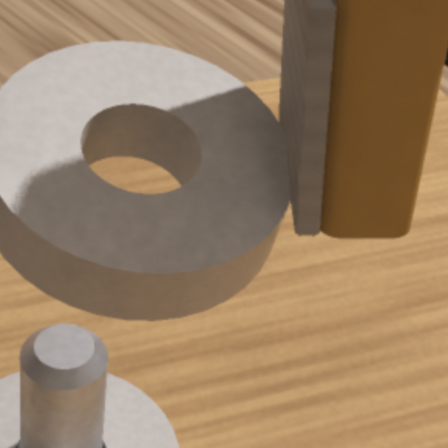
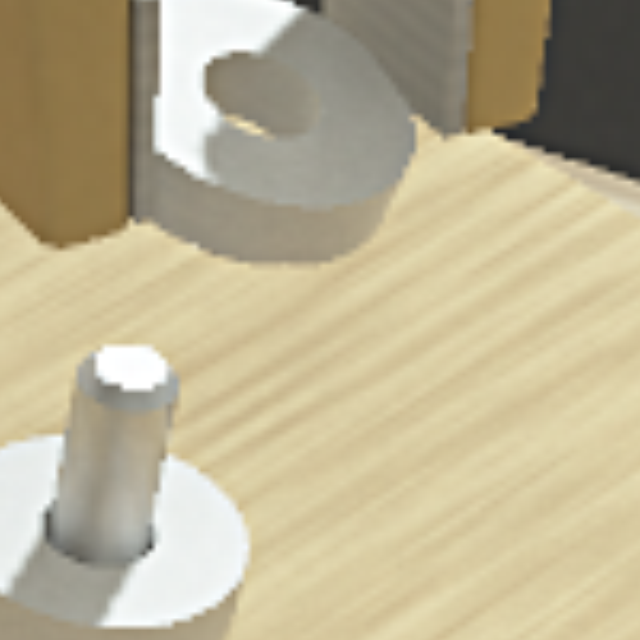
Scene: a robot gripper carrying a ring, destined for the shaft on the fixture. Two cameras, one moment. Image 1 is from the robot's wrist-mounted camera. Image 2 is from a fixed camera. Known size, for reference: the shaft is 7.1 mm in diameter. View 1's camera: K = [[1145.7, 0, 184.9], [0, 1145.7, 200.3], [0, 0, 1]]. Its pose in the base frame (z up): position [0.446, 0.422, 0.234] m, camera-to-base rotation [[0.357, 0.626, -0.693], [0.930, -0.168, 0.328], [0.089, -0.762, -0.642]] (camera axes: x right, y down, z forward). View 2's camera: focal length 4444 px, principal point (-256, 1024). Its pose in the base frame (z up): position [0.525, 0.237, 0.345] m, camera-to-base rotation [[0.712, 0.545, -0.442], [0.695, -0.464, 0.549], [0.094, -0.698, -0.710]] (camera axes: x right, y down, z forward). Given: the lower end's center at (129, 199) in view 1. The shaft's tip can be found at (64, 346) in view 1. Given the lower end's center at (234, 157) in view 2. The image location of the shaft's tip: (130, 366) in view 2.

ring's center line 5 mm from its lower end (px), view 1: (140, 151)
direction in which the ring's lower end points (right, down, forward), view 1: [-0.18, 0.65, 0.74]
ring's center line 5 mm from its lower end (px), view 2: (259, 99)
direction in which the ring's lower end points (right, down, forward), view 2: [-0.24, 0.61, 0.76]
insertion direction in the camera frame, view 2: [-0.09, 0.70, 0.71]
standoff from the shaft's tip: 16.6 mm
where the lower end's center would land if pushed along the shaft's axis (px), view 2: (192, 361)
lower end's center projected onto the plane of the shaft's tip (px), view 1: (118, 357)
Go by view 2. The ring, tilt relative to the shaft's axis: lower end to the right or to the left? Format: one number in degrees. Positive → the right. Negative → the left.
-9
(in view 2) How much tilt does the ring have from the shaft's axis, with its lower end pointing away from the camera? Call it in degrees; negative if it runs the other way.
4
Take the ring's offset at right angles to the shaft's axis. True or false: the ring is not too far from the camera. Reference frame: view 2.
False
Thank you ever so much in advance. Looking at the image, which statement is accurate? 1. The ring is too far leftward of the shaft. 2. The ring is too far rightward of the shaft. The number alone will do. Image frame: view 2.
2
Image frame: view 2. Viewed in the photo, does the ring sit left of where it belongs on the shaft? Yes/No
No
